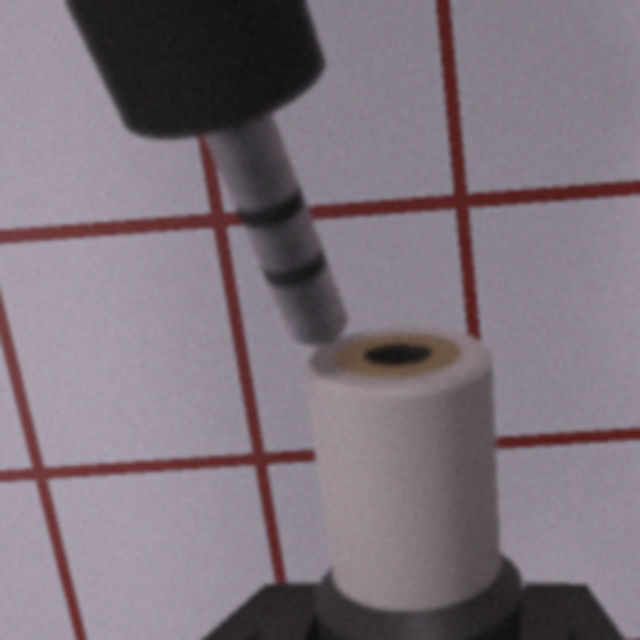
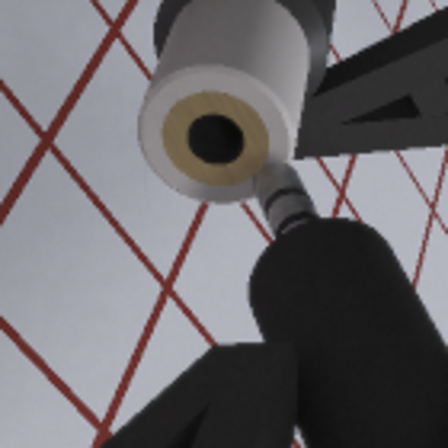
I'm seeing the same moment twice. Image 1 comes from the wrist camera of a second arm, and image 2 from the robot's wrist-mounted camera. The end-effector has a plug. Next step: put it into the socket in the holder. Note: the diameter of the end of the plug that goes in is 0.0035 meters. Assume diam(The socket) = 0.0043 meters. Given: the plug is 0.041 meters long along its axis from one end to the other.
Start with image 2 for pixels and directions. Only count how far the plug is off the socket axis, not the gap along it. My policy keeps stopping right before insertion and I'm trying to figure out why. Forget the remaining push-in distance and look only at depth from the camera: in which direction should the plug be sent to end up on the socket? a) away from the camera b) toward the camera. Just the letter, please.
b
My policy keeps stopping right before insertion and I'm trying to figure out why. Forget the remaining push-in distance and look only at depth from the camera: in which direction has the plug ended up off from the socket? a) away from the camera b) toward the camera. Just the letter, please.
a
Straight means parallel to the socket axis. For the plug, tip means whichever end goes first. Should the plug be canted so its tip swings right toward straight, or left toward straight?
Right
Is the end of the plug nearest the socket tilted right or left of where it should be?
left
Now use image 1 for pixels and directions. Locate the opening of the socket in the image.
[398, 355]
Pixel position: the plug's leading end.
[322, 333]
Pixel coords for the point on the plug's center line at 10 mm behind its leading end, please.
[256, 168]
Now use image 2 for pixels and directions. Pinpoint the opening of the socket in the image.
[215, 139]
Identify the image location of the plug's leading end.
[274, 179]
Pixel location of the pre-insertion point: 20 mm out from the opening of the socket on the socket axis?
[174, 291]
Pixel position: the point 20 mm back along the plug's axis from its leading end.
[348, 335]
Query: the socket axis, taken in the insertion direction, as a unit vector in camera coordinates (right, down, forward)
[-0.05, -0.58, 0.81]
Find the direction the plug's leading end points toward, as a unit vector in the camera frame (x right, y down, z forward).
[-0.36, -0.56, 0.74]
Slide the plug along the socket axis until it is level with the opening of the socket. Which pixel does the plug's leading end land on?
[277, 164]
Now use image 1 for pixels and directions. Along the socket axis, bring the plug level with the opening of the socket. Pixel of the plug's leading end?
[327, 373]
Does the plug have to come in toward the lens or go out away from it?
out
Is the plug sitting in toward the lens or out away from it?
in
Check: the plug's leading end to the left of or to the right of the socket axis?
Left
